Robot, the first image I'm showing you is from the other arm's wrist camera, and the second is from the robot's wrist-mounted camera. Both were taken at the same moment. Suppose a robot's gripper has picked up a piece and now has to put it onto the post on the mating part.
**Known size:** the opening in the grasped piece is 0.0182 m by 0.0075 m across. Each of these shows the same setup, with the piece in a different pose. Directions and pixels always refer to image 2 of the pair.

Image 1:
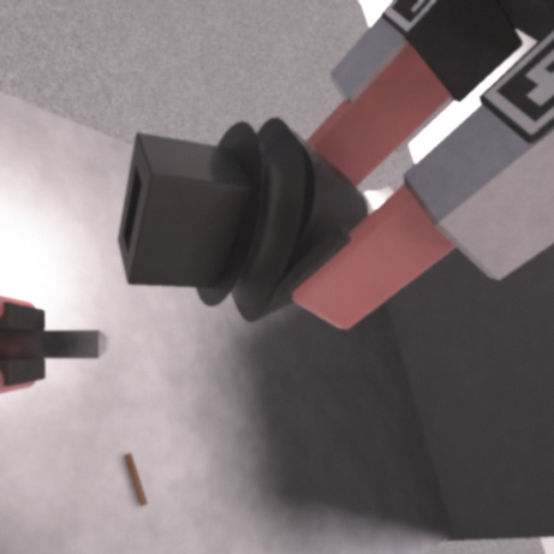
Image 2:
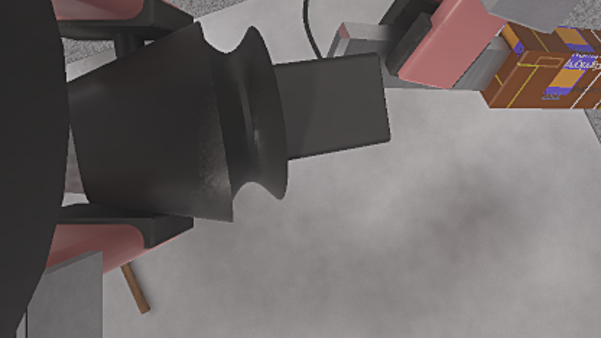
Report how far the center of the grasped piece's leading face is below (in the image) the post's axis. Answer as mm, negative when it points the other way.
+10.2
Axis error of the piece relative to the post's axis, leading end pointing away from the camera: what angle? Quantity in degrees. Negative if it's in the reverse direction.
-8.6
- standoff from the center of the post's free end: 5.7 mm

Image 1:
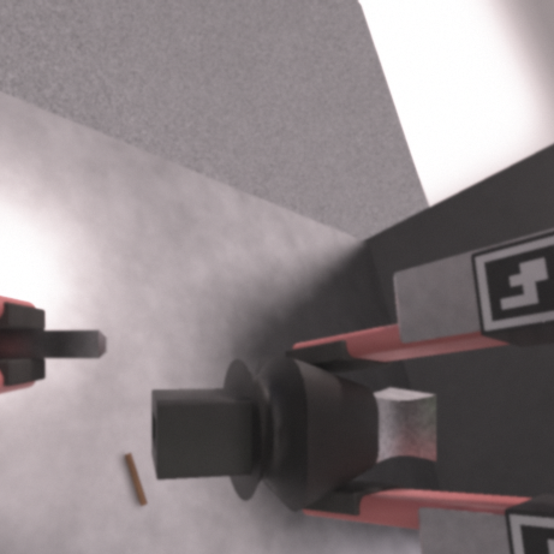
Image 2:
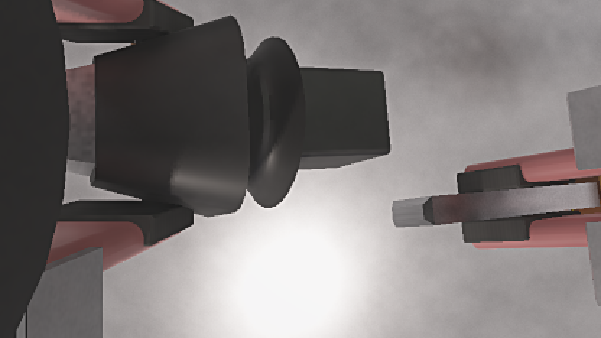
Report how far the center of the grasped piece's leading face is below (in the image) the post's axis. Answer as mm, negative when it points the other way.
-21.3
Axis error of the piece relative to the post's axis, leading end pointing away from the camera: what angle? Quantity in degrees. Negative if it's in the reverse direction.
-0.4
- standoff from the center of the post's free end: 11.1 mm

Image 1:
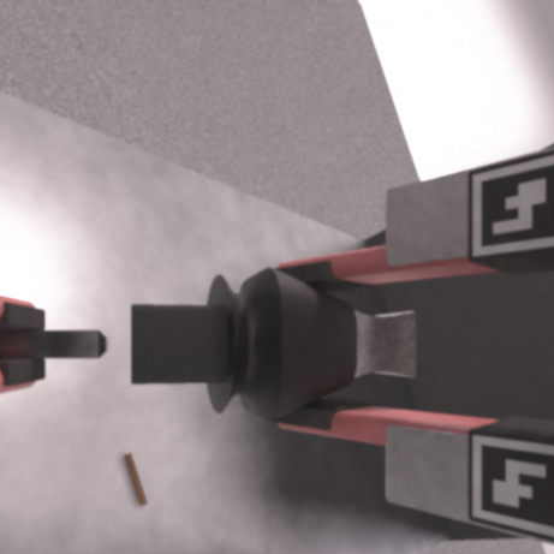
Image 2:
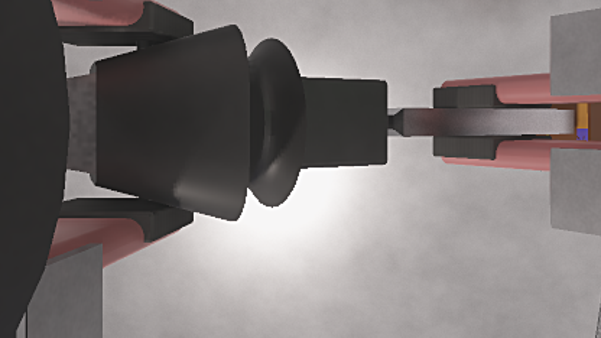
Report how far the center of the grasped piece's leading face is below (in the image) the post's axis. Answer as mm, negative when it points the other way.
0.0
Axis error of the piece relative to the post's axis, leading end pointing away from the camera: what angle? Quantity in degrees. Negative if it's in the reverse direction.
0.0
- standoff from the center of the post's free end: 5.6 mm

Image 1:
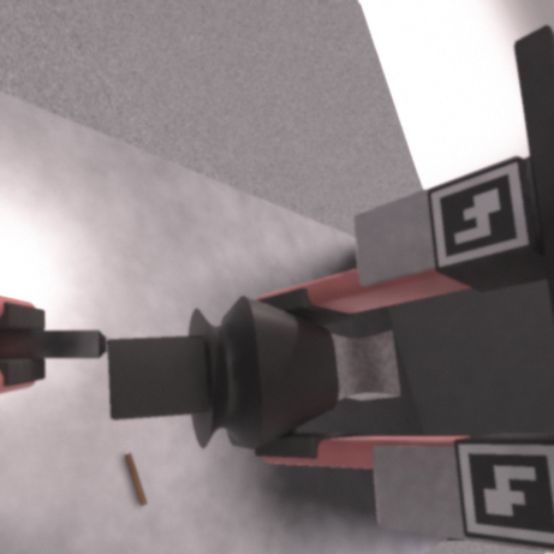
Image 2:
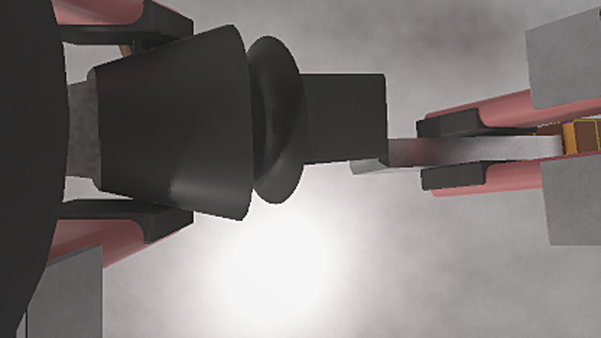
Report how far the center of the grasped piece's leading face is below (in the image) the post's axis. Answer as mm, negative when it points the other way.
-9.6
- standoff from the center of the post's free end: 0.8 mm

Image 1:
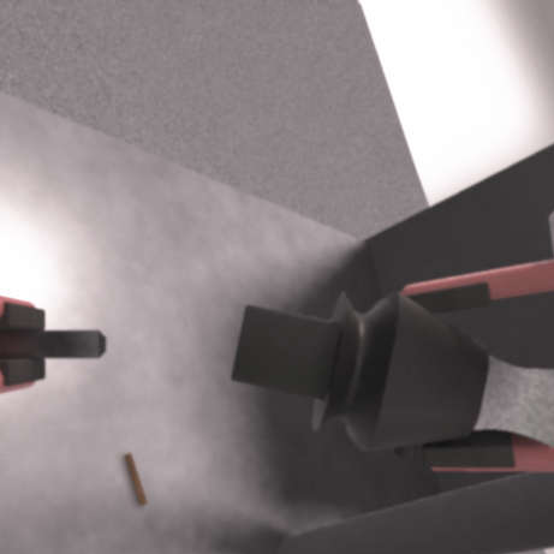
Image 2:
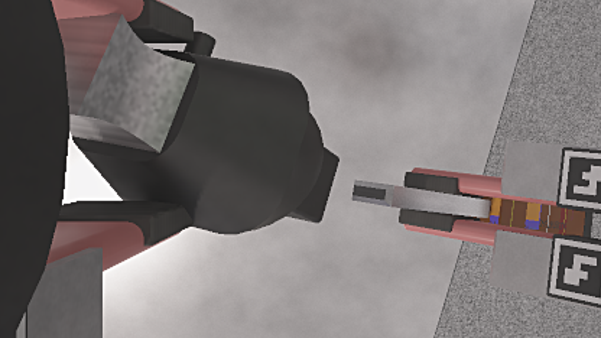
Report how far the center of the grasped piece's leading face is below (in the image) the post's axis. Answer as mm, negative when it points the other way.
+0.1
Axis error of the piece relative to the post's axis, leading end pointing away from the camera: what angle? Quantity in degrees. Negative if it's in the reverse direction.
+18.8
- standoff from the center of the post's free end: 33.7 mm
